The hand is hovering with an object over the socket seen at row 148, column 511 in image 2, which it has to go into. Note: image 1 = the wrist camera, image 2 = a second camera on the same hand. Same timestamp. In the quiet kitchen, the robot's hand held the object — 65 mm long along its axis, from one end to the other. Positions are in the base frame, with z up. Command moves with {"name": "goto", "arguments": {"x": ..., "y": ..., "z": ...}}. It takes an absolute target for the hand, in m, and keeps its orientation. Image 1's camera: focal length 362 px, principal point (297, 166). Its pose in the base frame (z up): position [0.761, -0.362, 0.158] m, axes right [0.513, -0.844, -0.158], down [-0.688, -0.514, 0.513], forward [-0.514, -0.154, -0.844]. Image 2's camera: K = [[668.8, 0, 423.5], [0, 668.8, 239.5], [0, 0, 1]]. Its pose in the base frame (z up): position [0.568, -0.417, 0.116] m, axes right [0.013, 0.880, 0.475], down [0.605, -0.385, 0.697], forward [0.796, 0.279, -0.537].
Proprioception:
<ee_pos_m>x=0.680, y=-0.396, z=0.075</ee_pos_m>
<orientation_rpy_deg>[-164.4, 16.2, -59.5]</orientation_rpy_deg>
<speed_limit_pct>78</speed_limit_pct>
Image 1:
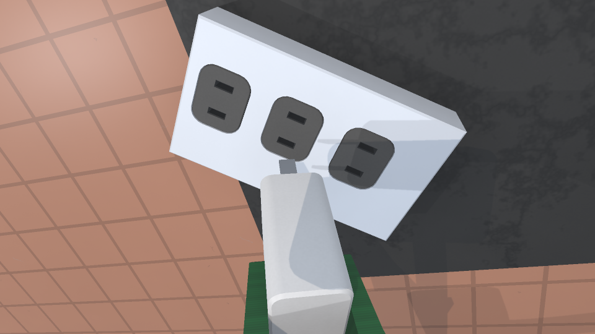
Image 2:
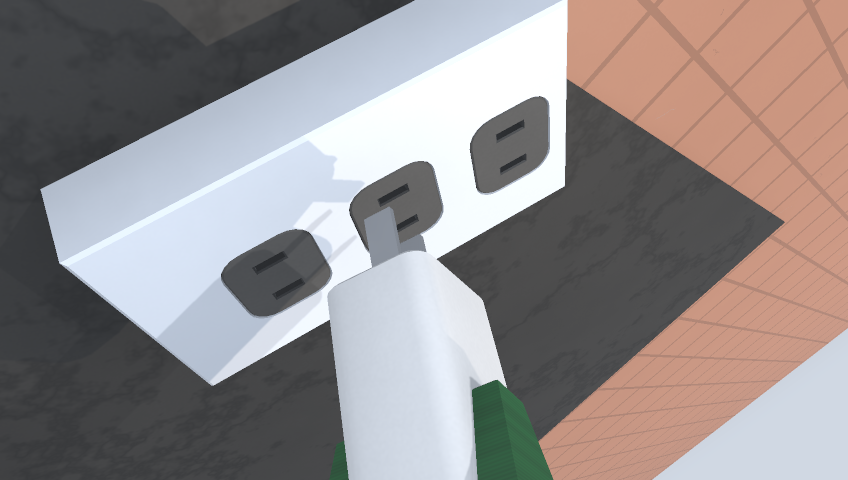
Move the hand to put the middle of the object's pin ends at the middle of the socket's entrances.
{"name": "goto", "arguments": {"x": 0.686, "y": -0.357, "z": 0.063}}
